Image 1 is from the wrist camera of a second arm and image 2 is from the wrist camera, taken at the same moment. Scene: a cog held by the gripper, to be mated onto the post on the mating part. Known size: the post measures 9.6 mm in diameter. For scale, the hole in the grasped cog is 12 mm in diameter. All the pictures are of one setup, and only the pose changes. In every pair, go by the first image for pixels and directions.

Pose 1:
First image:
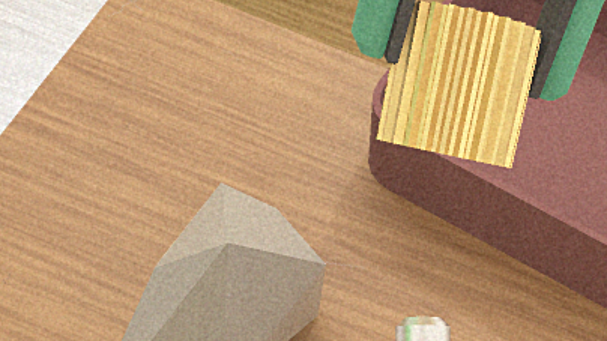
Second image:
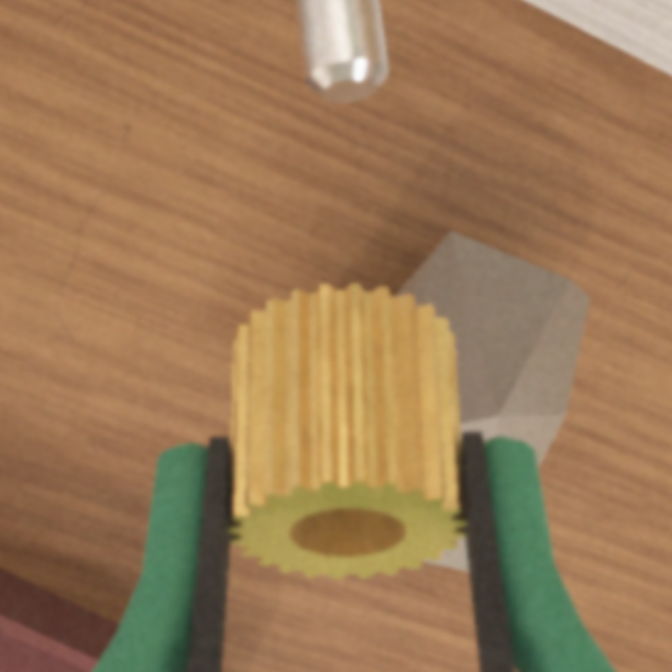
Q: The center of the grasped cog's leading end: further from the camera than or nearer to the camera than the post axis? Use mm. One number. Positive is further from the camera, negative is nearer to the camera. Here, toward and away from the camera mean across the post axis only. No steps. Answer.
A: 2.3
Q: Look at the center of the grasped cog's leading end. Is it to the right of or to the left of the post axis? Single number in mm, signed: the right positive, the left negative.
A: 3.7
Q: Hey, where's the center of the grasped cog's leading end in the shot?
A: (443, 153)
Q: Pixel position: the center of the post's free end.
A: (422, 317)

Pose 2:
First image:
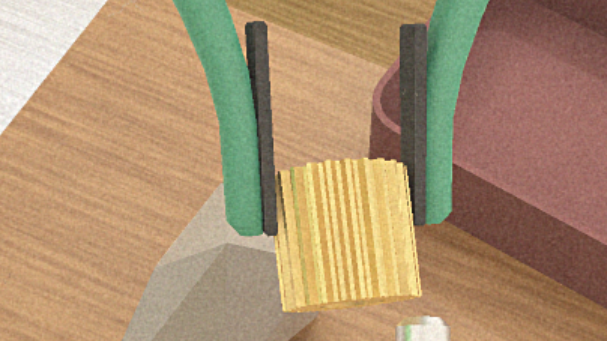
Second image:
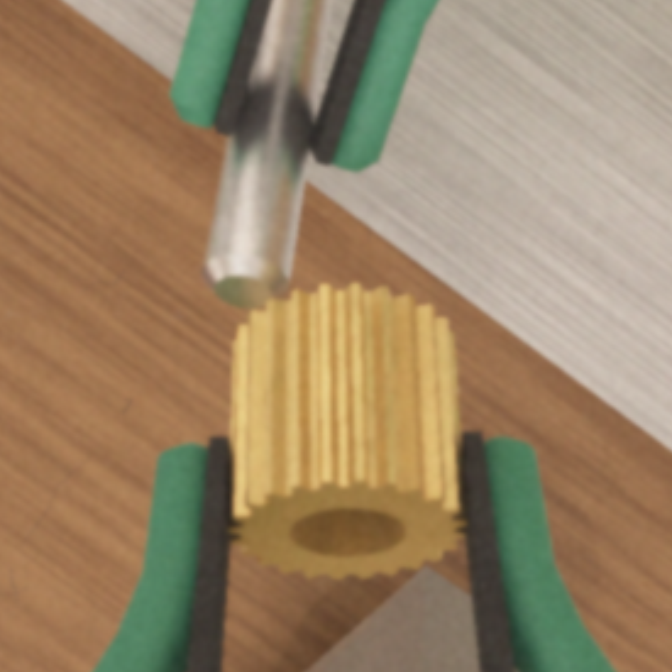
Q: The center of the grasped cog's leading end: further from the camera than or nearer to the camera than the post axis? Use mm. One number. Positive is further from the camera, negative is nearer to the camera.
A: 1.7
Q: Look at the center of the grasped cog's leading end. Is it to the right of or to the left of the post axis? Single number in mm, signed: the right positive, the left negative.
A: -12.2
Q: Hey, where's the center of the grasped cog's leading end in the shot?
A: (352, 303)
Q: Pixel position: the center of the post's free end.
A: (422, 317)

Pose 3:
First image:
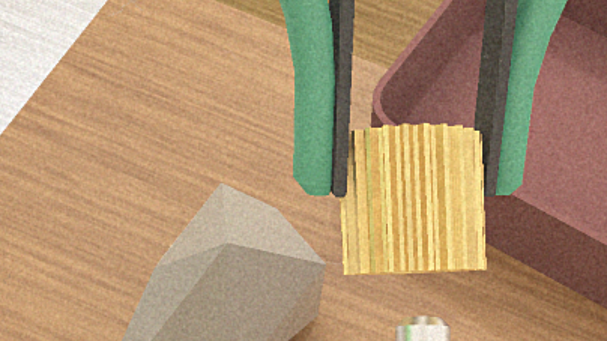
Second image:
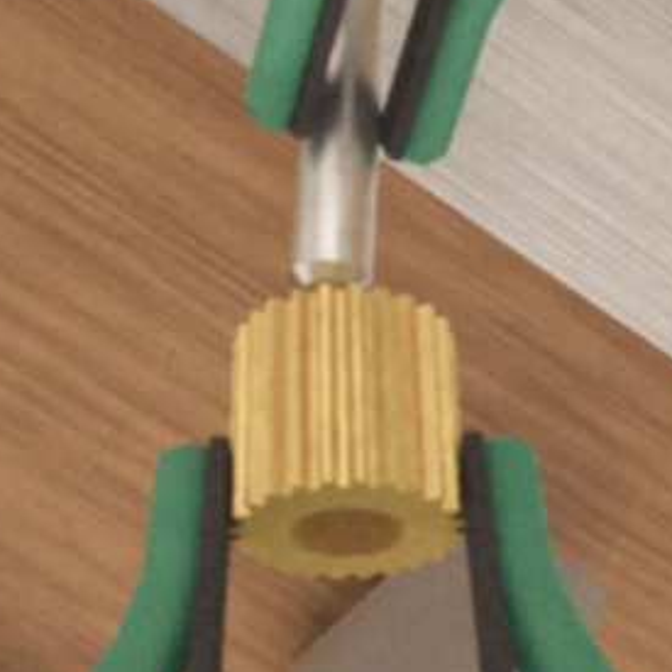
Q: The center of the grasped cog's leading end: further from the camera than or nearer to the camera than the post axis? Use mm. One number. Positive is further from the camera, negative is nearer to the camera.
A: -2.4
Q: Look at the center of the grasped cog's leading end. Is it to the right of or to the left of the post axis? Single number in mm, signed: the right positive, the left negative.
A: -1.4
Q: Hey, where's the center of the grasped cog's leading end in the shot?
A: (414, 272)
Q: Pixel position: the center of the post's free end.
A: (422, 317)

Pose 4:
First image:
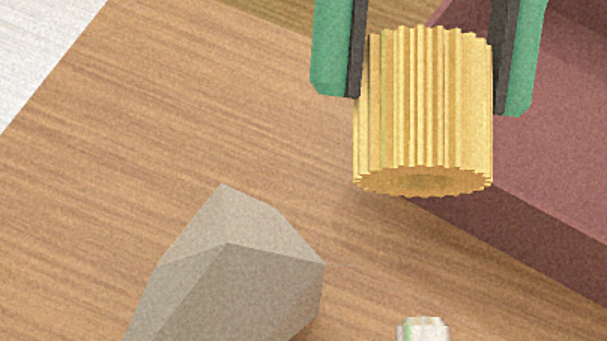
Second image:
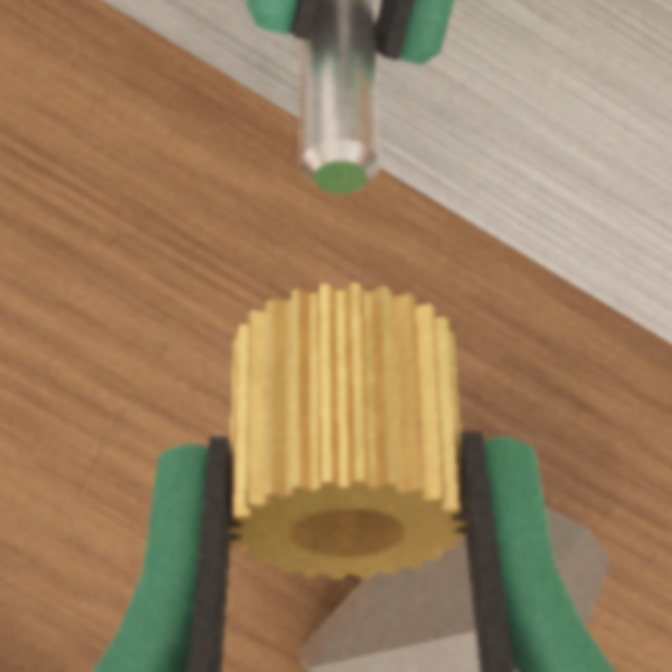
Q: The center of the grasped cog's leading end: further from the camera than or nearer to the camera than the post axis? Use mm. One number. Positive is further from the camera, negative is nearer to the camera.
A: 0.0
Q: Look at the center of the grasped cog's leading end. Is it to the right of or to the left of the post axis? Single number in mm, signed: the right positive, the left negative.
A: 0.0
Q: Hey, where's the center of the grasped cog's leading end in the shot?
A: (422, 182)
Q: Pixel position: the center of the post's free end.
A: (422, 317)

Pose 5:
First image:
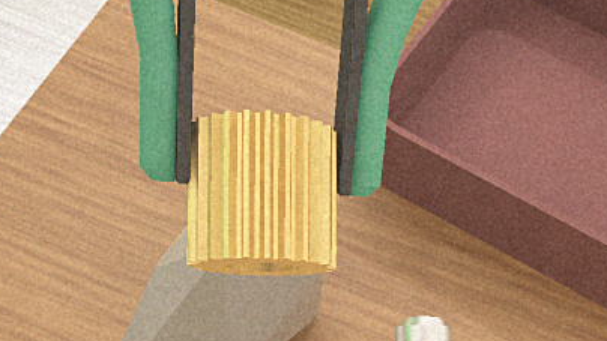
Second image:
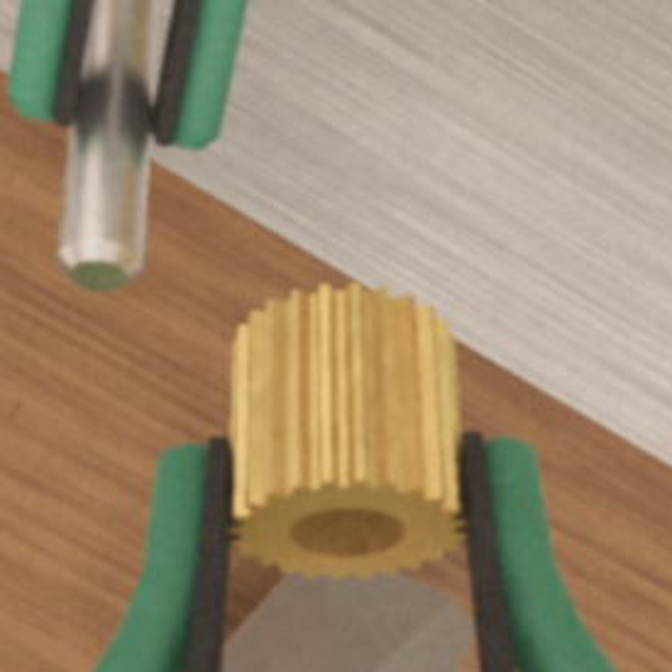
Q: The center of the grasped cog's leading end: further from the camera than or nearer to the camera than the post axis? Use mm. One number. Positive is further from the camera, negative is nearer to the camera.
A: -3.6
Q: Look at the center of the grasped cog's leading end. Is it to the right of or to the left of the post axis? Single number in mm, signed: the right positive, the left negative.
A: -27.0
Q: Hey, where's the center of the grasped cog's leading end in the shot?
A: (263, 267)
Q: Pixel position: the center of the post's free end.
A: (422, 317)

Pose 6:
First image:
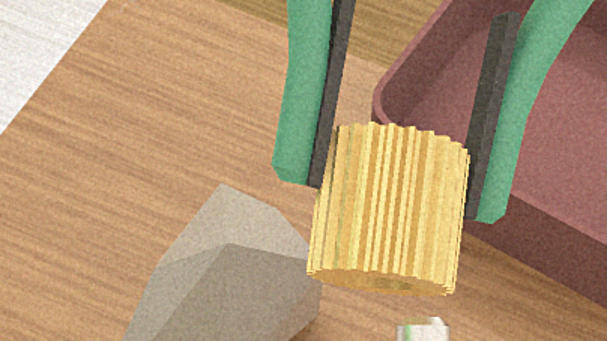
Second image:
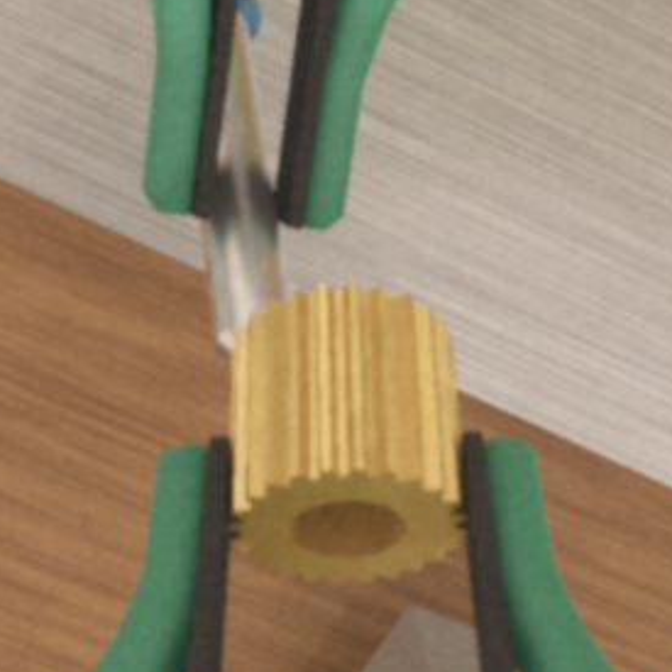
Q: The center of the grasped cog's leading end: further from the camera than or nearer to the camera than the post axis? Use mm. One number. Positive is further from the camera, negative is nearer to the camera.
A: -8.4
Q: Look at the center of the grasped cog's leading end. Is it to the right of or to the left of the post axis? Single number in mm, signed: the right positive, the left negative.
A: -7.1
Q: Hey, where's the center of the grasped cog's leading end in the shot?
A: (380, 283)
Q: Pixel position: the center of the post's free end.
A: (422, 317)
